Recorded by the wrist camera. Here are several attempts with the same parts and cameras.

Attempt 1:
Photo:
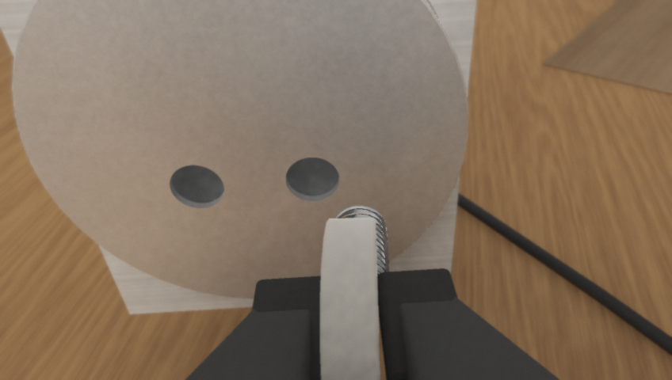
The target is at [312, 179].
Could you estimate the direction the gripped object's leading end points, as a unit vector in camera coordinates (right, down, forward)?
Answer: [0.05, -0.50, 0.86]

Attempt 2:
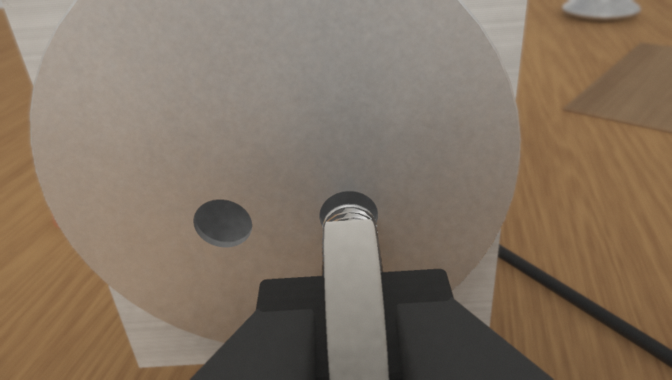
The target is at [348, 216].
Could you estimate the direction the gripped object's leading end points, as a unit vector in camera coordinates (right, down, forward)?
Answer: [-0.02, -0.52, 0.85]

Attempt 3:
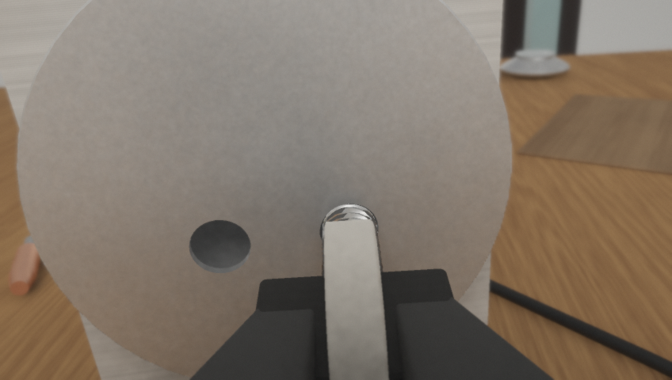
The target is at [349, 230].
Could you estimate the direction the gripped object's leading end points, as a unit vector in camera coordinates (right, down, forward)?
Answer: [-0.02, -0.52, 0.85]

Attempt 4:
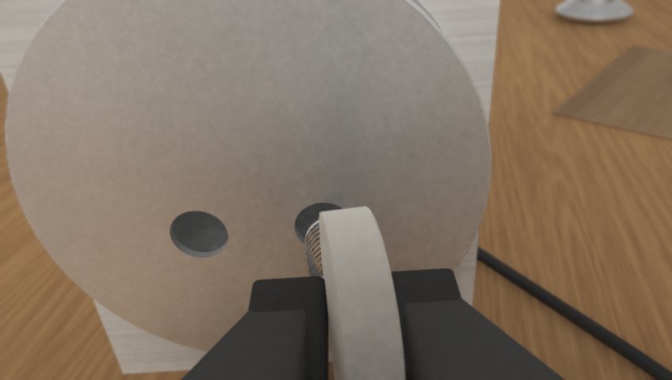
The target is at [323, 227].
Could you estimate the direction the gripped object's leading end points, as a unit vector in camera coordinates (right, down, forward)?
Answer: [-0.13, -0.40, 0.91]

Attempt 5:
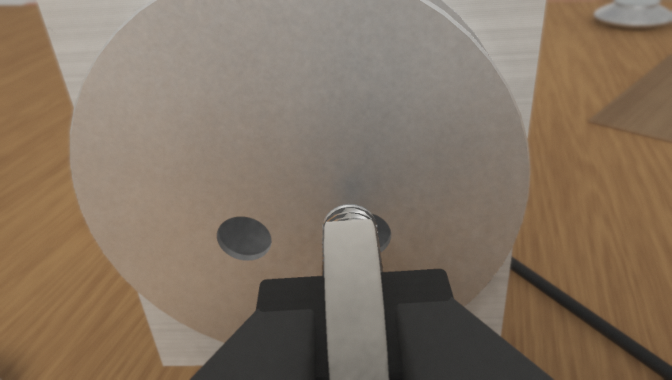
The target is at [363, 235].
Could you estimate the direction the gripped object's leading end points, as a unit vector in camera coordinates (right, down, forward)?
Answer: [-0.02, -0.52, 0.85]

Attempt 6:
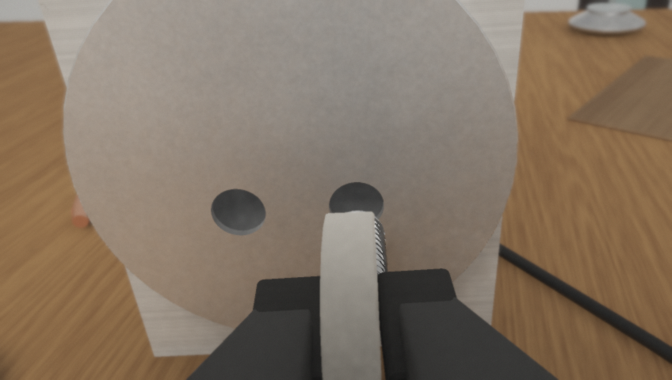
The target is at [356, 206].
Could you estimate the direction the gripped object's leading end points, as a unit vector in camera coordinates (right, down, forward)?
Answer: [0.04, -0.45, 0.89]

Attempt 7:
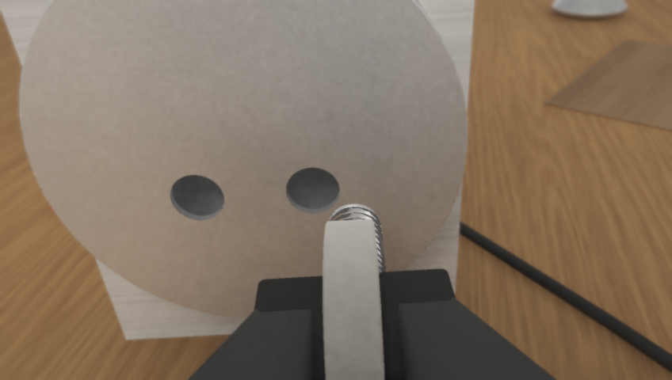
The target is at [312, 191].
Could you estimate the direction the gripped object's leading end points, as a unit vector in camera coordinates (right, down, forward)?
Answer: [0.01, -0.52, 0.85]
